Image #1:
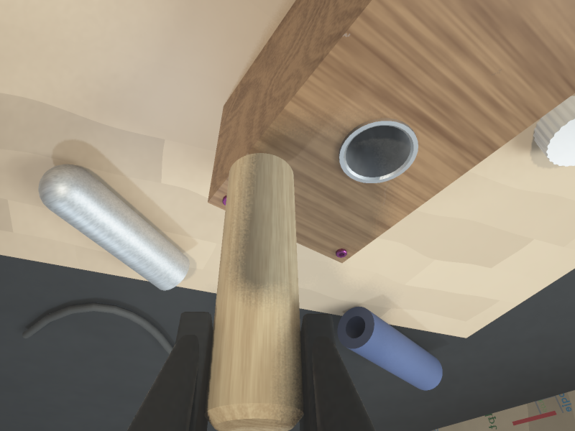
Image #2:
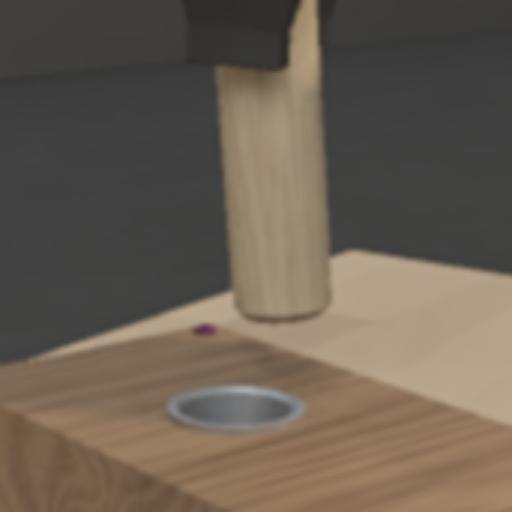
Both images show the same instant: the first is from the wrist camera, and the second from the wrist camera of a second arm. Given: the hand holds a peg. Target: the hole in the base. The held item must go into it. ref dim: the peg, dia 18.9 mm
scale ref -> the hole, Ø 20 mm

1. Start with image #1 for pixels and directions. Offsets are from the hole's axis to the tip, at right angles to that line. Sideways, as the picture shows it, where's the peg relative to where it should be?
Too far left
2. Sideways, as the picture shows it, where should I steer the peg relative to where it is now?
Further right
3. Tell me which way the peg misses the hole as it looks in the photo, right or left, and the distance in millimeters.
Left, 35.5 millimeters
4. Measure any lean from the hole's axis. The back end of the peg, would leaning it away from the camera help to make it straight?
No
